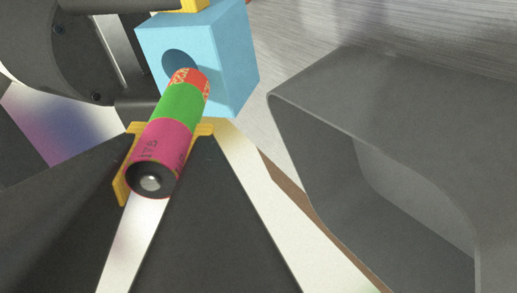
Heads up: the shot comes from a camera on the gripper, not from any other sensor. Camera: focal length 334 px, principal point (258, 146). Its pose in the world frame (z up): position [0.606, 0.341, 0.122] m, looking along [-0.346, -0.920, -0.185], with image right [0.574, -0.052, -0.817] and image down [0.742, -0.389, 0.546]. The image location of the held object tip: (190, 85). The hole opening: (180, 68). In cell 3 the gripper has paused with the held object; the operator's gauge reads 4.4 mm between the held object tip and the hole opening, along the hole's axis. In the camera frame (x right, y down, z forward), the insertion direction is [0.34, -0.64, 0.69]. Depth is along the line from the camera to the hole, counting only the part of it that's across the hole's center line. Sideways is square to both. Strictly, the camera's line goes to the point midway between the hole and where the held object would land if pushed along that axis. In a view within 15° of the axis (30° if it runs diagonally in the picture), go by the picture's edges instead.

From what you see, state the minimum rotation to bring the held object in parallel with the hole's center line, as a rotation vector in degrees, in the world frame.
[9, -16, 2]

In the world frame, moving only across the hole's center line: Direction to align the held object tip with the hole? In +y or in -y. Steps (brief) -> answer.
Move right ≈ -6.8 mm, along [0.79, -0.56, -0.25]
Move away from the camera ≈ 1.8 mm, along [-0.32, -0.72, 0.61]
y: -6.8 × -0.56 + 1.8 × -0.72 = 2.5 mm
=> +y

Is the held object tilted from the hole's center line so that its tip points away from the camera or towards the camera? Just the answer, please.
Away

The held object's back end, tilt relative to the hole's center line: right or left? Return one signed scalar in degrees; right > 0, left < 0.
9

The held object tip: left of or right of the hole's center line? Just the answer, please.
Right

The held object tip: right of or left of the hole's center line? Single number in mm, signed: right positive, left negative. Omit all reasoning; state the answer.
6.8

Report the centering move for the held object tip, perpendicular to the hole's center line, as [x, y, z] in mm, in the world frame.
[-6.0, 2.5, 2.8]
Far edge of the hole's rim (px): (170, 79)
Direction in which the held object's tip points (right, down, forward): [0.04, -0.61, 0.79]
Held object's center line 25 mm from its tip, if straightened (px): (152, 126)
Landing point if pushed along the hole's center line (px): (196, 79)
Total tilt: 18 degrees
